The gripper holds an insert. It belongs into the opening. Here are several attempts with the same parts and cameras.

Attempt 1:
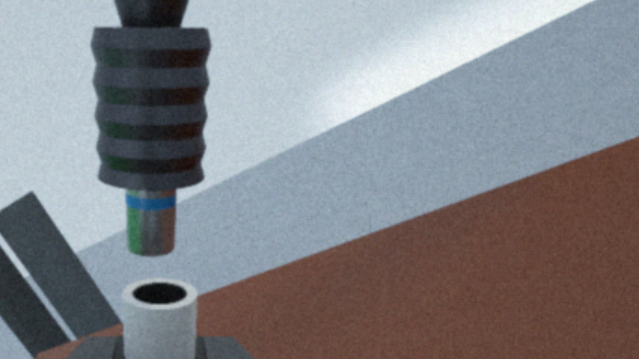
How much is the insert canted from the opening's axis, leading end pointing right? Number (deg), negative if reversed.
-1
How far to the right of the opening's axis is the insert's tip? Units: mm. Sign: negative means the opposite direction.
-1.6
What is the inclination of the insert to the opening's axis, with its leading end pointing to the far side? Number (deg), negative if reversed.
3
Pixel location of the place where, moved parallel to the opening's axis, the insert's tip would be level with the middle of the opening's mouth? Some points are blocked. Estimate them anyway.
(151, 292)
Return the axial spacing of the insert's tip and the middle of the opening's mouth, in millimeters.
8.5 mm

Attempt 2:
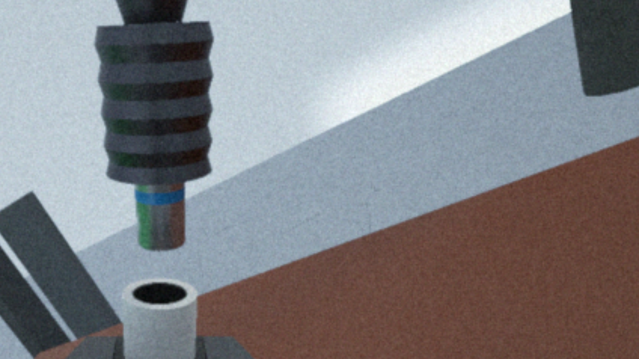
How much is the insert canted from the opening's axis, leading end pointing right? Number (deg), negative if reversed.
2
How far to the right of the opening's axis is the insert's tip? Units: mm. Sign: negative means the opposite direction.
0.4
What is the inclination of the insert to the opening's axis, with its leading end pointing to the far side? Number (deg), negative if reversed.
3
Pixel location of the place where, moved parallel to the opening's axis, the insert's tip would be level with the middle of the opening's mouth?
(161, 289)
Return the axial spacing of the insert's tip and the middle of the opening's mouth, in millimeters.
9.1 mm

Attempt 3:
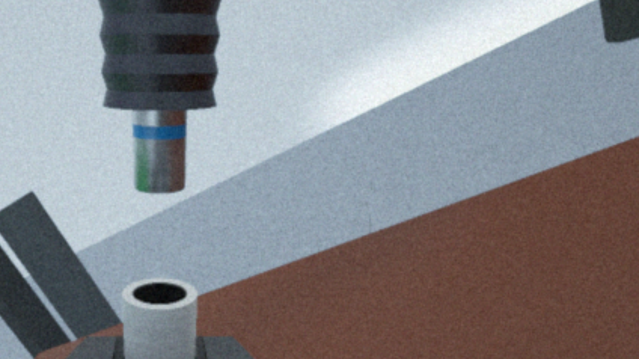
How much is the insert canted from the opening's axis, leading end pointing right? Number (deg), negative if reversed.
0
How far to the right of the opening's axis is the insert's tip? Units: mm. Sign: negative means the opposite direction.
0.0
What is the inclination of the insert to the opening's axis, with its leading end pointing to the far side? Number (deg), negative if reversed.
0
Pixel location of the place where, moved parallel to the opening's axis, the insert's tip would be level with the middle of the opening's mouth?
(159, 292)
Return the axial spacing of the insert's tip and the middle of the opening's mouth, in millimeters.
19.1 mm

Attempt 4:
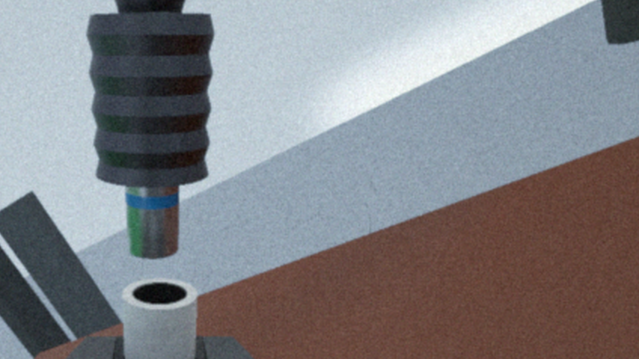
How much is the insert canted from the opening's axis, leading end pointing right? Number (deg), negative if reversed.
0
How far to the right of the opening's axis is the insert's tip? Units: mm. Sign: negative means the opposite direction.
-1.1
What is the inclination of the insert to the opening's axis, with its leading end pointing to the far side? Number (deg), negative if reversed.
2
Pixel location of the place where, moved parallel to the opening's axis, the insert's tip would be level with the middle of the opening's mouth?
(153, 302)
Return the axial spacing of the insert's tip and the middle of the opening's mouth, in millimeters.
9.8 mm

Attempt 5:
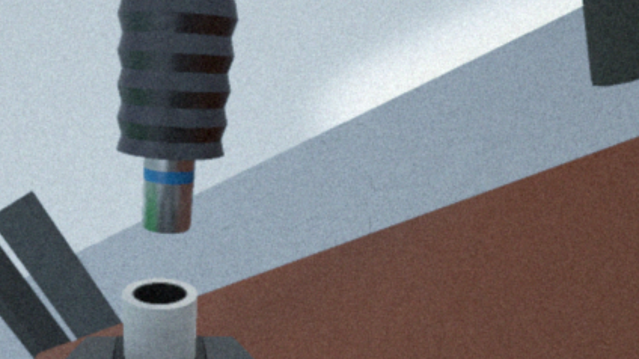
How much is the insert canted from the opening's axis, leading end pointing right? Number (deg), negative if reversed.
-3
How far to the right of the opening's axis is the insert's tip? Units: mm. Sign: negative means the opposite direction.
1.1
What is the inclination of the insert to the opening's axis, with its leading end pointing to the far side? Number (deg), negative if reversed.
-1
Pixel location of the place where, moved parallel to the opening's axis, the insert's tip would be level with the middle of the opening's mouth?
(165, 291)
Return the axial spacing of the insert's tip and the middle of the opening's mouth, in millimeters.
12.2 mm
